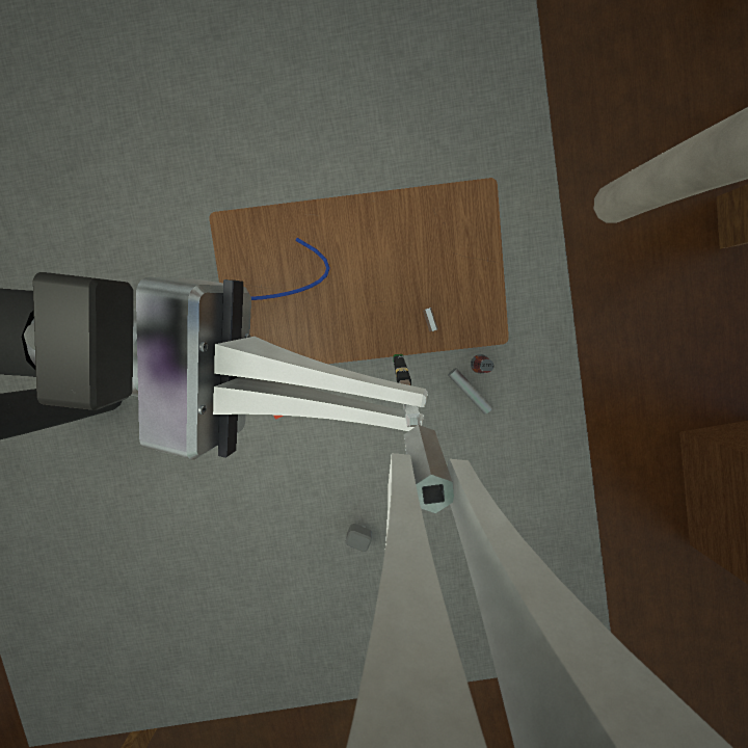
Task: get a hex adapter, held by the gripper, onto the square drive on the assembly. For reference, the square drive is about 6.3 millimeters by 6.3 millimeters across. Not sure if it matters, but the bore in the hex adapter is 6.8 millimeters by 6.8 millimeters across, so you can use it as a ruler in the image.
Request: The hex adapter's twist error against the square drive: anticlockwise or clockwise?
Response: The twist error is anticlockwise.
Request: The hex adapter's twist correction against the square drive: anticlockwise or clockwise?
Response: The twist correction is clockwise.
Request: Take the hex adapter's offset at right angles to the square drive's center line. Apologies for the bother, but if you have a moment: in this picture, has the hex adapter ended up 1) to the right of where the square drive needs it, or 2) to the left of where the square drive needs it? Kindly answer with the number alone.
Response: 1
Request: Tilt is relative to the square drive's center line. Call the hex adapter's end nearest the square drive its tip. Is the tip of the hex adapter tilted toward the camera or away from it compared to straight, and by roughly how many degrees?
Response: Toward the camera, 7.1°
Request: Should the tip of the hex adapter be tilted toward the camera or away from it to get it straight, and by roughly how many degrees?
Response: Away from the camera, 7.1°
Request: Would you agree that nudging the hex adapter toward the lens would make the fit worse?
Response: No
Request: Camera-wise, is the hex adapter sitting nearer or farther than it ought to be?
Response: farther
